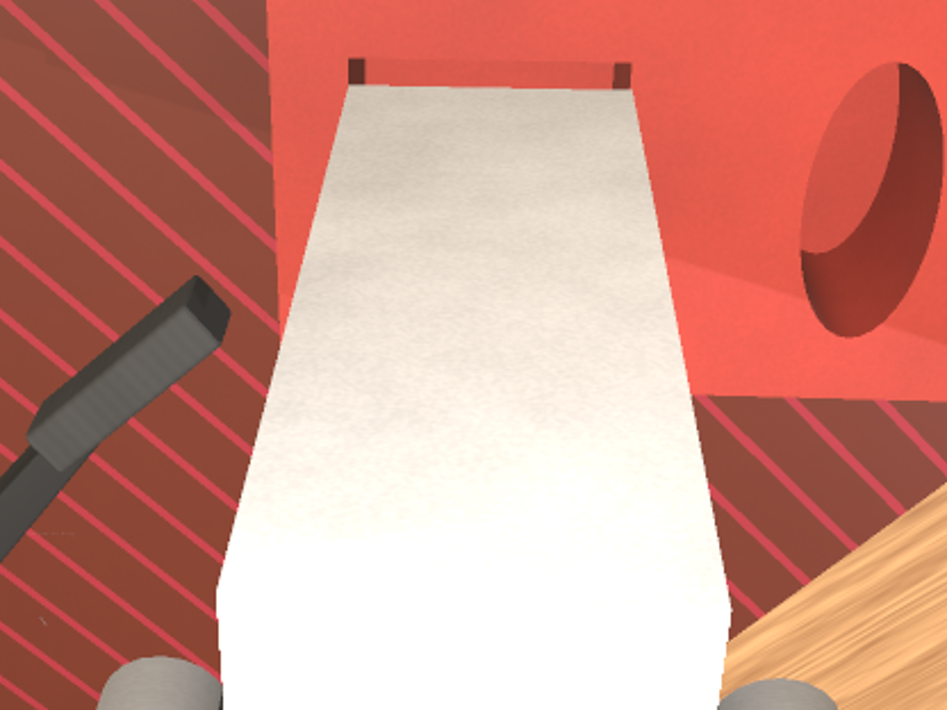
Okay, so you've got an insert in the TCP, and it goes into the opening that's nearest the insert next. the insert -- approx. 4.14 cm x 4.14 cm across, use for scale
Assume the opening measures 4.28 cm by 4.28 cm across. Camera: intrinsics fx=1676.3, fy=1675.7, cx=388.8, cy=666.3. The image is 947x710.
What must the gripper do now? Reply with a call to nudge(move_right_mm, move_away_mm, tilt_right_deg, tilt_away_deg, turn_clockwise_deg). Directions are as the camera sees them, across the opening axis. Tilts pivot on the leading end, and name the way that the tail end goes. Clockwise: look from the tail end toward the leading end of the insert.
nudge(-0.2, -0.1, 0, 0, 0)
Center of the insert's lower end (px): (485, 224)
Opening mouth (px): (484, 198)
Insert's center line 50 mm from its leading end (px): (480, 367)
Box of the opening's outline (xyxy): [348, 57, 632, 327]
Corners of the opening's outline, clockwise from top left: (348, 57), (632, 62), (609, 327), (351, 321)
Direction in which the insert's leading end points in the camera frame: [0.06, -0.58, 0.81]
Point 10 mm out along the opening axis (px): (483, 221)
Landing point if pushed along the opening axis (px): (485, 199)
